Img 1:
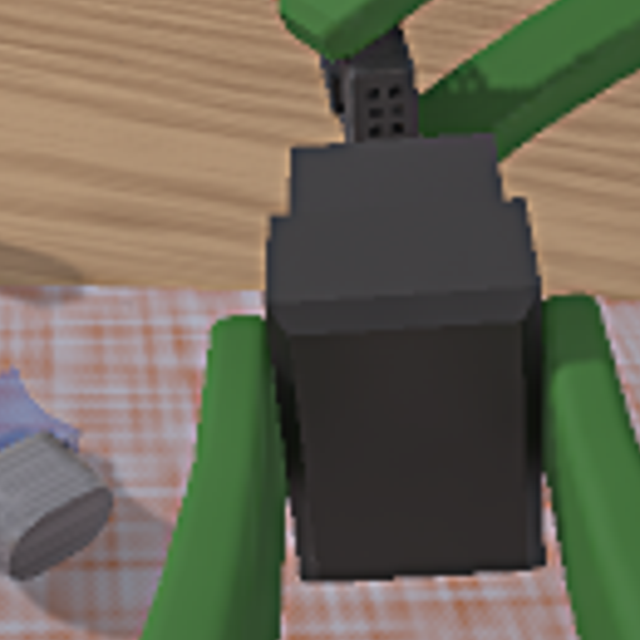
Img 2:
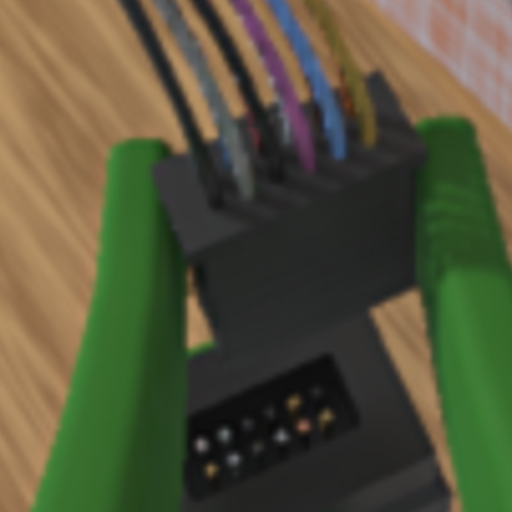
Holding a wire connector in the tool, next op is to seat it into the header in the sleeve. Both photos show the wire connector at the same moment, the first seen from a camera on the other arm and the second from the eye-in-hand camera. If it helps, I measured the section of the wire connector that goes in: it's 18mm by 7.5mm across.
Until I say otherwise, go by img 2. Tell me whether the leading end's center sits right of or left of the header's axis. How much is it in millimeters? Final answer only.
5.5 mm right
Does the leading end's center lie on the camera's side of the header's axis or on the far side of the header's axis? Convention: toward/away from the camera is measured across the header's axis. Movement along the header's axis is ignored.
far side
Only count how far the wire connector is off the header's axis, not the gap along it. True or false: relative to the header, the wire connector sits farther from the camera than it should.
True
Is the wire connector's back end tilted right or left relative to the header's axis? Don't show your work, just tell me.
left
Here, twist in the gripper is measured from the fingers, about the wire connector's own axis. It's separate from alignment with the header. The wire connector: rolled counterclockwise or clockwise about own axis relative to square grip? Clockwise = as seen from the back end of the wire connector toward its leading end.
counterclockwise
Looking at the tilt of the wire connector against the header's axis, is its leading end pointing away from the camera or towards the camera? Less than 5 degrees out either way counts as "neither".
towards
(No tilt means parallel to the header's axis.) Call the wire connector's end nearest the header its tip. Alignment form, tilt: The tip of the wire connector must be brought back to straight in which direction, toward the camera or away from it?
The tip must be brought back 6.9° away from the camera.
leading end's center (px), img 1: (387, 139)
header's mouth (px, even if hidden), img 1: (400, 263)
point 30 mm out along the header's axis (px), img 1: (388, 86)
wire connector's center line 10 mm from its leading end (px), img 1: (373, 90)
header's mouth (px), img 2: (263, 425)
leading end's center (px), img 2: (309, 293)
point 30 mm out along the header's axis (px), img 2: (246, 318)
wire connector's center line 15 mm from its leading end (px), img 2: (294, 202)
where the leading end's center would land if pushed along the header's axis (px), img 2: (316, 396)
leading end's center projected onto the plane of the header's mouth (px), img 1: (399, 310)
